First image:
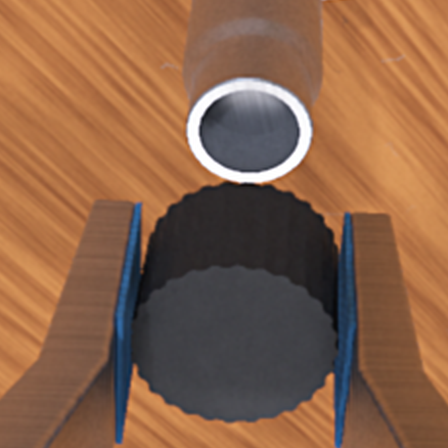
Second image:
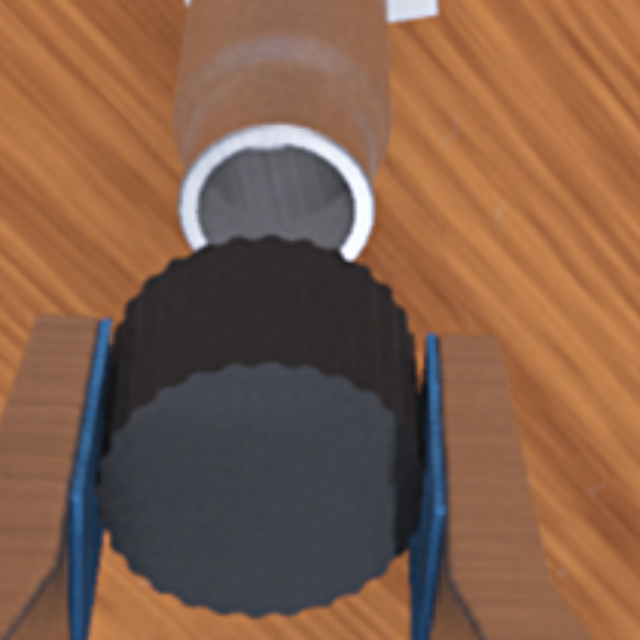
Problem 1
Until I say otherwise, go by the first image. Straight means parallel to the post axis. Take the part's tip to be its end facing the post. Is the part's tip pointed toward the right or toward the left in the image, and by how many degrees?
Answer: Toward the right, 2°
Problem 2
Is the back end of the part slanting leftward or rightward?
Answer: It slants leftward.
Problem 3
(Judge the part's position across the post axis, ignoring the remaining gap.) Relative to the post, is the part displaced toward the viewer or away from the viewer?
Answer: Away from the viewer
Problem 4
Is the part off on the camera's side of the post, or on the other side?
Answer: the other side
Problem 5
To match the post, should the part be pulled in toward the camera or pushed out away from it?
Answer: Pulled in
